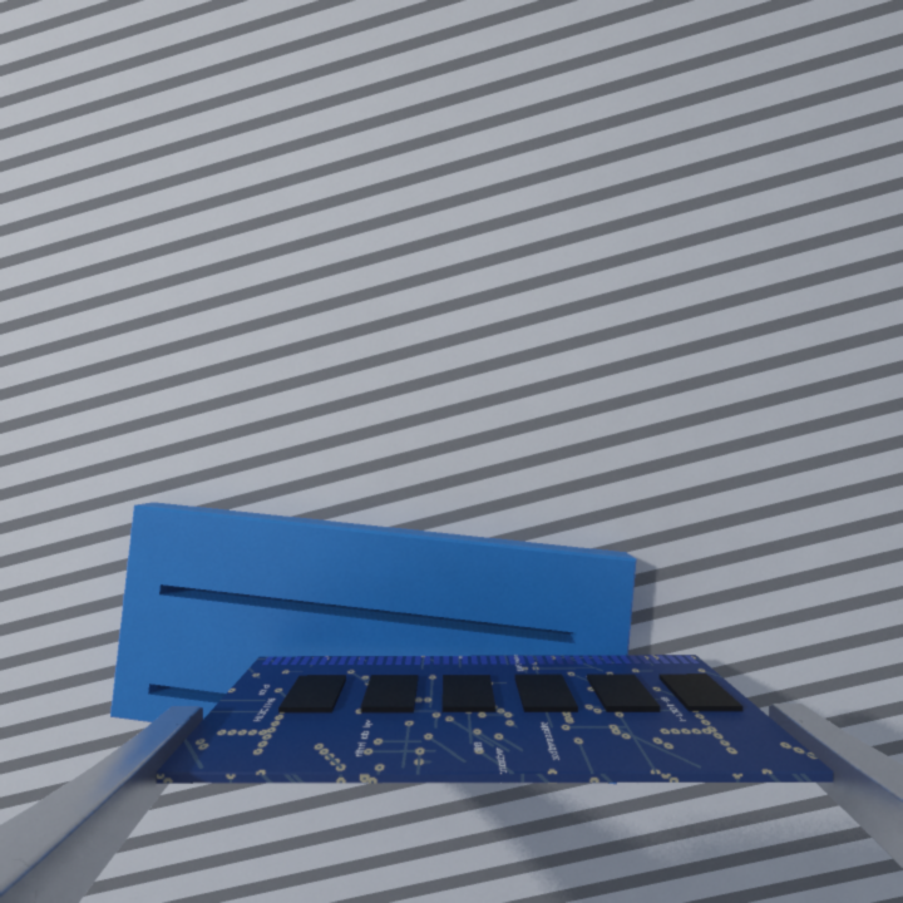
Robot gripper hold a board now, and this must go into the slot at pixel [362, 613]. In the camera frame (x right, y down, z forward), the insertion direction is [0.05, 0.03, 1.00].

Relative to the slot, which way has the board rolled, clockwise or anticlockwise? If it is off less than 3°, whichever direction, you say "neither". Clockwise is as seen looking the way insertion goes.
anticlockwise
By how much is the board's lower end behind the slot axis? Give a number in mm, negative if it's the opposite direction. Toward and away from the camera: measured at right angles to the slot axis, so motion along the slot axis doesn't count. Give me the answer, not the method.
+1.6
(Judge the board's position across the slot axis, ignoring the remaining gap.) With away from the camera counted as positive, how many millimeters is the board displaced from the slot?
1.6 mm
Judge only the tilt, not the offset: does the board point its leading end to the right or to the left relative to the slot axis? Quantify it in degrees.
left, 3°
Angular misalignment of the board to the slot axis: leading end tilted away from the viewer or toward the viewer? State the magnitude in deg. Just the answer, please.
toward, 1°
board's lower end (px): x=476, y=658
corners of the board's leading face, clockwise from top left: x=270, y=655, x=684, y=654, x=684, y=661, x=270, y=663
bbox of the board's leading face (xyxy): [270, 654, 684, 663]
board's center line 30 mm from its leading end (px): x=489, y=756
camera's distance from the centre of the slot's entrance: 10.8 cm
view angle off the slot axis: 23°
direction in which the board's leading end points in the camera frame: [0.01, 0.00, 1.00]
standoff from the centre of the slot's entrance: 2.2 mm
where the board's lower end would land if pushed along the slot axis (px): x=476, y=654
